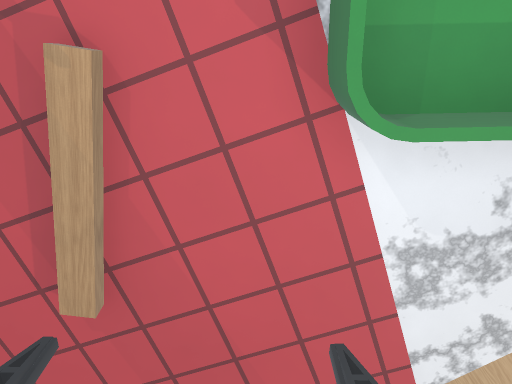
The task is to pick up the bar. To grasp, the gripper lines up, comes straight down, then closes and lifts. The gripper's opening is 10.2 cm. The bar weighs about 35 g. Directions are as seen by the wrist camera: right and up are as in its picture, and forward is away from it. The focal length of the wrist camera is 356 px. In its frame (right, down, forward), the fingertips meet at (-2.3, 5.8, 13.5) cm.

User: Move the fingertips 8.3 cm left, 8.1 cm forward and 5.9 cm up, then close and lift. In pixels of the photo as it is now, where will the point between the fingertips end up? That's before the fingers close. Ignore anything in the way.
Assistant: (80, 190)

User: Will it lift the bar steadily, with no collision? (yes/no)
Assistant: yes
